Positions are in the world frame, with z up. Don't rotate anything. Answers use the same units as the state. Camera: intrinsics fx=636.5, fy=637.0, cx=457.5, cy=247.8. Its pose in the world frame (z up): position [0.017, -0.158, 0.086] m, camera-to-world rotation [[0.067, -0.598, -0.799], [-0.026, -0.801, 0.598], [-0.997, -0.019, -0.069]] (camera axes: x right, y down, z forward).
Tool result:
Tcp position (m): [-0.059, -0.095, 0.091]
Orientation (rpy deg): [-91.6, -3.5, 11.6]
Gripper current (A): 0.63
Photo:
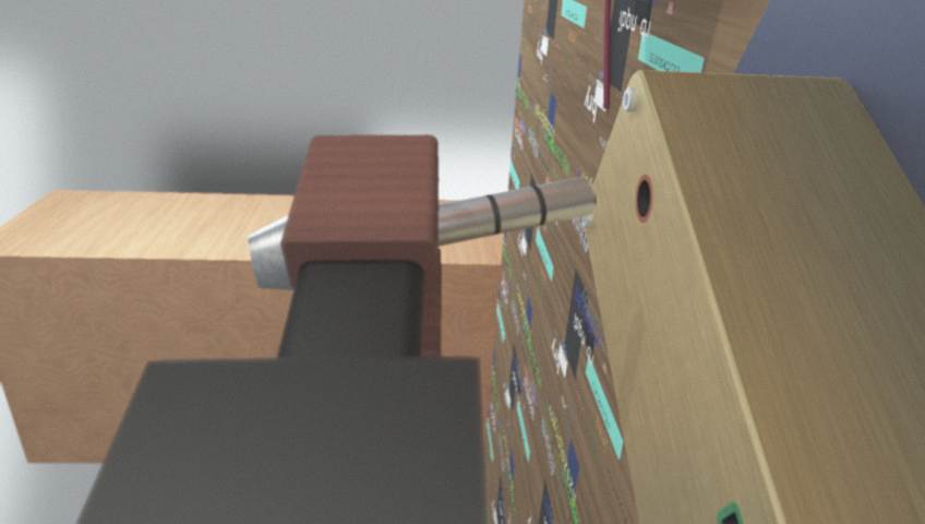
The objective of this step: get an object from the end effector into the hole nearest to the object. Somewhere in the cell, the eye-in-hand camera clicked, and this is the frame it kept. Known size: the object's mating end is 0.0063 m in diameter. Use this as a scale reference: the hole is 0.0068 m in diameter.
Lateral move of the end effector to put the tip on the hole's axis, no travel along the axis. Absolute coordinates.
[-0.067, -0.088, 0.091]
